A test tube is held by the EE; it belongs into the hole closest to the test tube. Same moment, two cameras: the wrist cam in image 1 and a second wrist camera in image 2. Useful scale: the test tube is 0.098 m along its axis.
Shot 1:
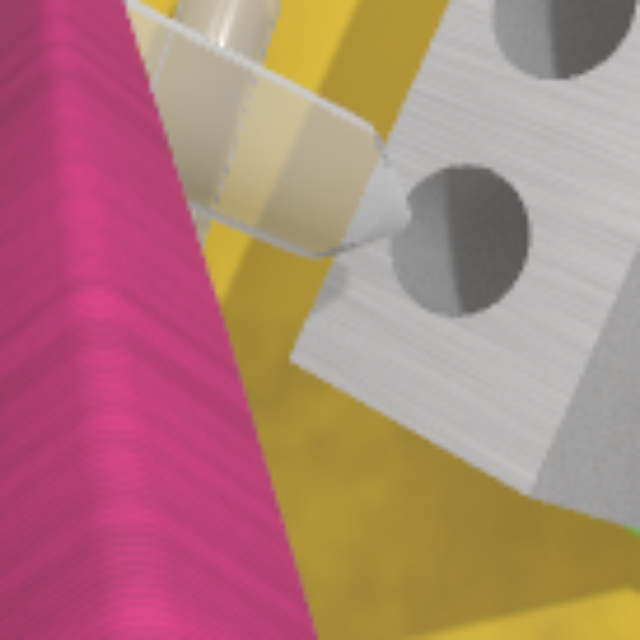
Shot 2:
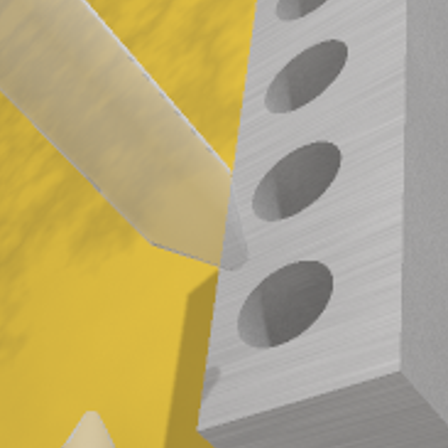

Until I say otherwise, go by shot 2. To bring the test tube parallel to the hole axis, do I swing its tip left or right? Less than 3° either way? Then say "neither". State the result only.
neither

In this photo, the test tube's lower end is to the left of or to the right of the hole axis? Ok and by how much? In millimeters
Left, 0.6 mm

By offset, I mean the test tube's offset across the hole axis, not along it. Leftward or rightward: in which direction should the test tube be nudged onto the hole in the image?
Rightward
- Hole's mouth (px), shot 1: (458, 239)
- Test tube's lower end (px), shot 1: (394, 216)
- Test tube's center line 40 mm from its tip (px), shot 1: (175, 114)
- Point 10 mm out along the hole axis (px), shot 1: (412, 218)
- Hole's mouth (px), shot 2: (283, 303)
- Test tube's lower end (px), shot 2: (238, 260)
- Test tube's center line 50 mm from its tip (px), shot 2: (30, 33)
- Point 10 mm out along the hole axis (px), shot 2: (250, 267)
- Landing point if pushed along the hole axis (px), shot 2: (281, 307)
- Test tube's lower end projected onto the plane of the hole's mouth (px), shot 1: (453, 244)
